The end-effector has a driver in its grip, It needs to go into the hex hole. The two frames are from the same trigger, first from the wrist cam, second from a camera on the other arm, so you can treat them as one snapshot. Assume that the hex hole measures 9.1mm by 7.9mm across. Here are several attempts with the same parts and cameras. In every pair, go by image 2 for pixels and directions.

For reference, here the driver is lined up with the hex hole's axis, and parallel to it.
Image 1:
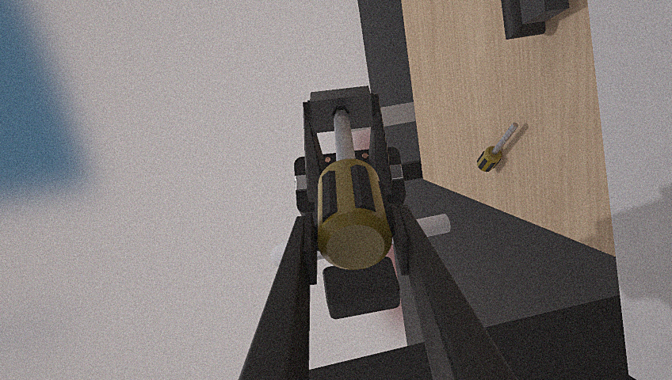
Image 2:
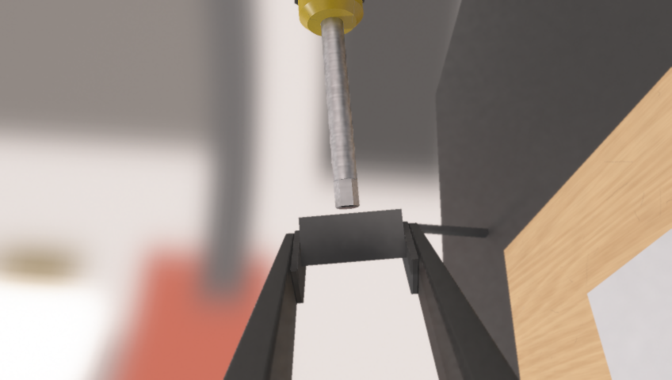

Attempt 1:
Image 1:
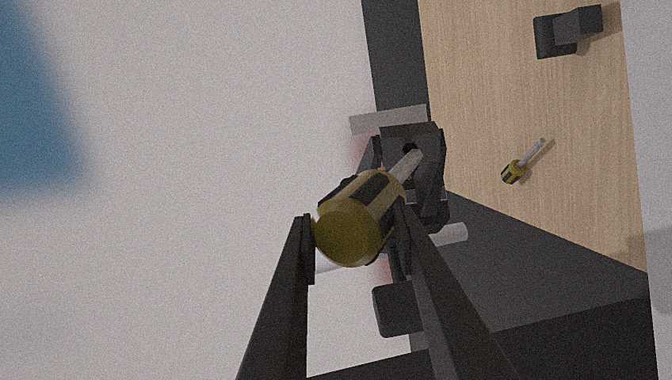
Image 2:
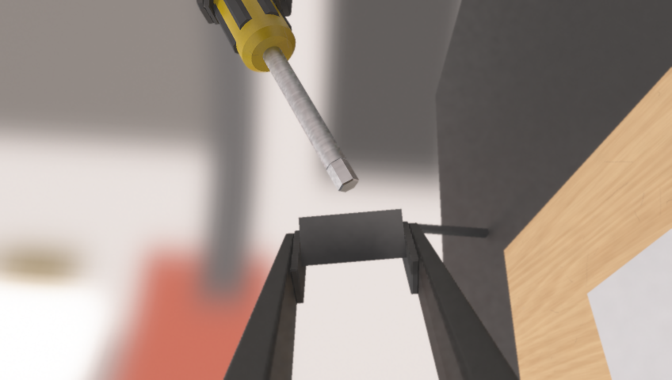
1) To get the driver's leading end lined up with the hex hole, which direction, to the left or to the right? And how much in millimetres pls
1.2 mm left

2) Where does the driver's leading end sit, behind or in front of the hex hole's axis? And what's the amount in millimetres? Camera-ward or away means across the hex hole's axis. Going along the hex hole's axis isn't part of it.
1.6 mm behind
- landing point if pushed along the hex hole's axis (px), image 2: (351, 216)
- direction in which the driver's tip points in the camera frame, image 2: [0.46, 0.81, -0.38]

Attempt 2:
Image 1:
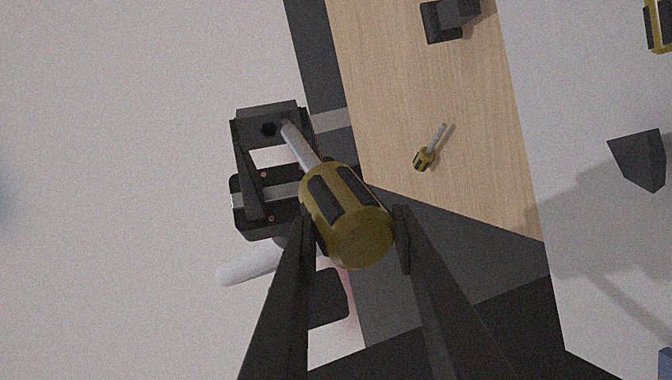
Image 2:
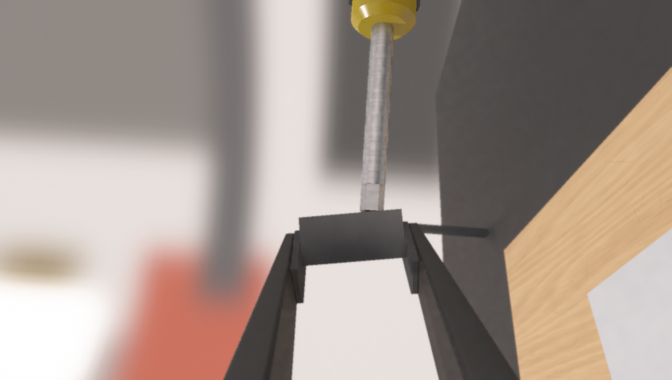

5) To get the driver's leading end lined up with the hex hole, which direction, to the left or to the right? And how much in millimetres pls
8.4 mm left

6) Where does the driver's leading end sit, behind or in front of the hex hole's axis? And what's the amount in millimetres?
2.3 mm behind
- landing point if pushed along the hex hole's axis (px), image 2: (371, 214)
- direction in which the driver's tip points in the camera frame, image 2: [-0.07, 0.99, -0.14]
